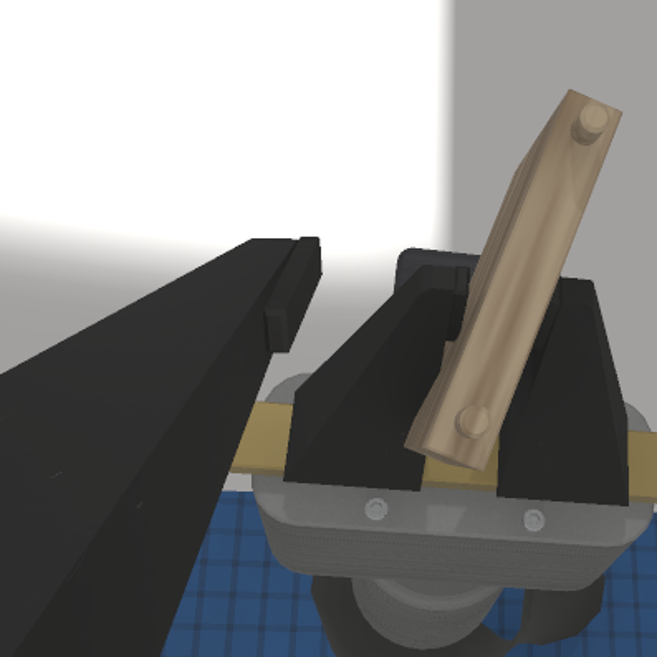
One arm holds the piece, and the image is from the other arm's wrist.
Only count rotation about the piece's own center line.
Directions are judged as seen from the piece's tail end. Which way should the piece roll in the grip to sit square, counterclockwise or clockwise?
Clockwise

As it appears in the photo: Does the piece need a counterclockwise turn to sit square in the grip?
Yes
